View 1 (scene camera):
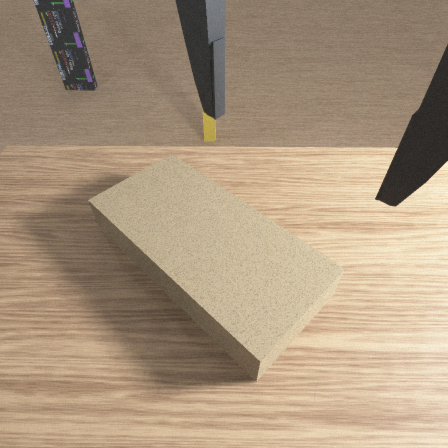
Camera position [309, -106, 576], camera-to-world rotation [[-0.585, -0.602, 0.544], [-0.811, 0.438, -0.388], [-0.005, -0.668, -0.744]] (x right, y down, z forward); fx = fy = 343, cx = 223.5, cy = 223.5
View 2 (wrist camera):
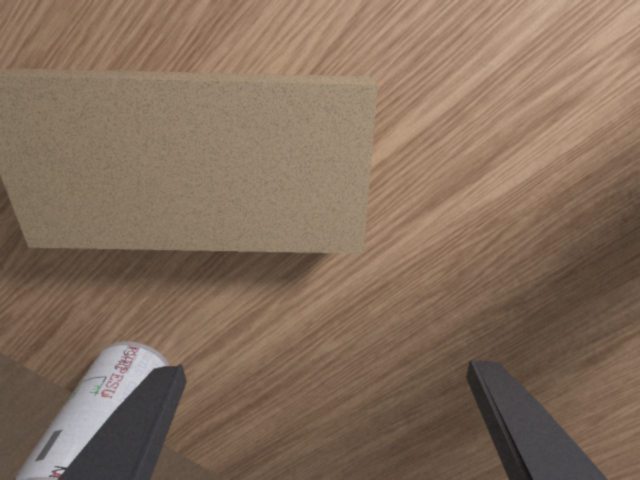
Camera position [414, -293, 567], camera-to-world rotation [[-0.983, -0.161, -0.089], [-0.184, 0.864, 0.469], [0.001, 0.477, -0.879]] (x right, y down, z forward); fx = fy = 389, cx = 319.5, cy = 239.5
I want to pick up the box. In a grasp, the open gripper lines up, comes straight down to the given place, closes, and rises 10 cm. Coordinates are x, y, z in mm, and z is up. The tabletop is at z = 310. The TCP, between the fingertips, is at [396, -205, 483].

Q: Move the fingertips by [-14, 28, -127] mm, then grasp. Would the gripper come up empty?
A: Yes

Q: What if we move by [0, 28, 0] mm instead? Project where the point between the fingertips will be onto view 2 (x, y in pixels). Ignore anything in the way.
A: [309, 429]

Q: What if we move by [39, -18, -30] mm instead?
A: [220, 248]

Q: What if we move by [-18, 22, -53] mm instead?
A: [353, 318]
